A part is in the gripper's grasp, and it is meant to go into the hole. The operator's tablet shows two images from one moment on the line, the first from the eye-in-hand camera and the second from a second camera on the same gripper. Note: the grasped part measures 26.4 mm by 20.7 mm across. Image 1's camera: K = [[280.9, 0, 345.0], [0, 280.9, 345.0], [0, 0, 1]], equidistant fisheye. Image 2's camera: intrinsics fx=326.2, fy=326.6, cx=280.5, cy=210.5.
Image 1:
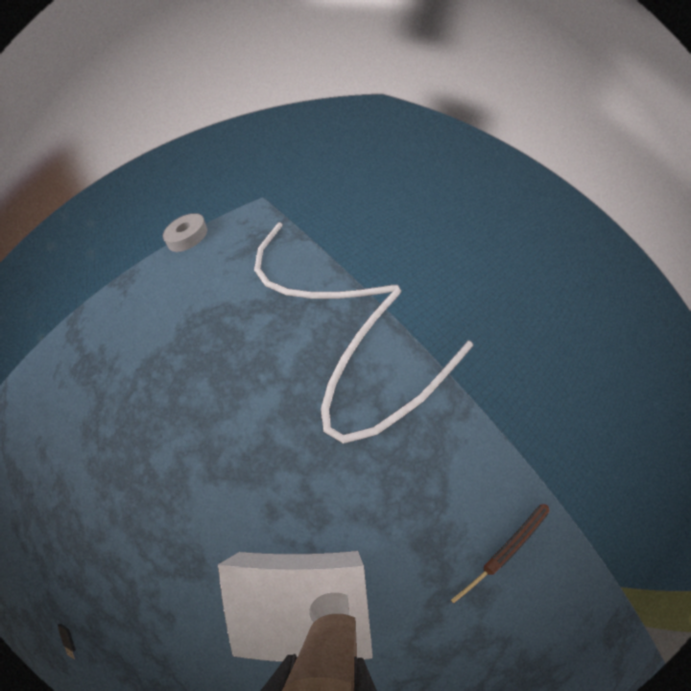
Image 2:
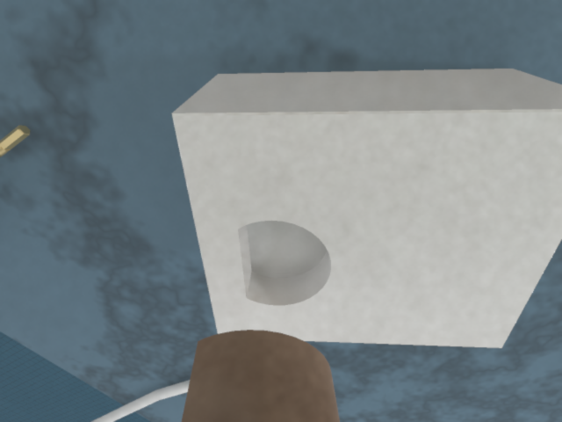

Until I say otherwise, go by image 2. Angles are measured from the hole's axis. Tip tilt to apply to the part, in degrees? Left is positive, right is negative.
-5°

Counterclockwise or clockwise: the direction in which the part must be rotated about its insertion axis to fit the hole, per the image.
counterclockwise

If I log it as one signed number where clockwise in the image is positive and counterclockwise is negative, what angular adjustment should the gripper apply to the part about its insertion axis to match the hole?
-3°
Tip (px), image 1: [339, 636]
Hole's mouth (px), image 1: [334, 612]
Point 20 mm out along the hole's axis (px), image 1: [335, 628]
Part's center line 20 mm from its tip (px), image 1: [334, 658]
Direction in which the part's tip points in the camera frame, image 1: [0.06, 0.47, 0.88]
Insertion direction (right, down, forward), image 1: [-0.04, 0.48, 0.88]
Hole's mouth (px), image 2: [274, 266]
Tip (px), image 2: [251, 381]
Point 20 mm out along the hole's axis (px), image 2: [266, 341]
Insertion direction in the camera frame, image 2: [0.06, -0.54, 0.84]
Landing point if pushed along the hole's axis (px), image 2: [267, 266]
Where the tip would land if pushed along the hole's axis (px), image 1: [338, 612]

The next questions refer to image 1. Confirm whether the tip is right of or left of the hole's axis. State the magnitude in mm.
1.6 mm right

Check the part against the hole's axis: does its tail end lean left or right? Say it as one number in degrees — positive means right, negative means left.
-5

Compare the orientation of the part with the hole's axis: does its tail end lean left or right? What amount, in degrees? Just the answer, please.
5° left
